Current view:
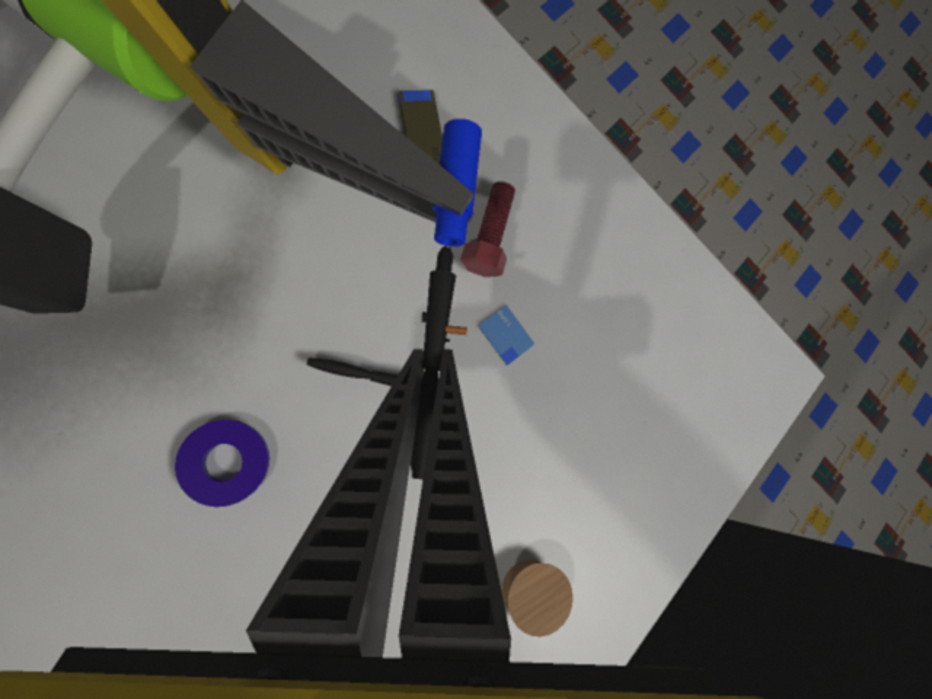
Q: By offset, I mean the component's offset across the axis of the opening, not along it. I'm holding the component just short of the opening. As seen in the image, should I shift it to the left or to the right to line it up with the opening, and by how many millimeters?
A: To the right, 1 mm

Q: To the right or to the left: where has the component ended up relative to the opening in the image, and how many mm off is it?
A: To the left, 1 mm

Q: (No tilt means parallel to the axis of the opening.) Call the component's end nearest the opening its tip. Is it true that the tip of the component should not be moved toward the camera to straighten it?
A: No

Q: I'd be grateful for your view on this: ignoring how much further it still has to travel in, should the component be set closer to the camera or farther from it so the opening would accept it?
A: farther

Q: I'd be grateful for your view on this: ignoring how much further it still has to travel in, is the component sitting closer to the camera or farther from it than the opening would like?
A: closer
